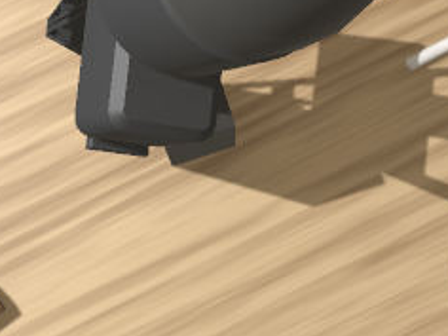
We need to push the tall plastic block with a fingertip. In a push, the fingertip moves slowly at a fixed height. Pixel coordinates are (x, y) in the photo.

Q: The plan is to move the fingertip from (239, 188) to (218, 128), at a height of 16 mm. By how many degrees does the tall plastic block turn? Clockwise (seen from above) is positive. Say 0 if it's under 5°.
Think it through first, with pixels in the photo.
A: In the photo, it goes mostly up.
The center of mass is at (192, 118). Projected to the push's height, it's at (194, 125).
The push's line passes right of the center of mass.
Pushing up, right of the center of mass, turns it counterclockwise.
Answer: -30
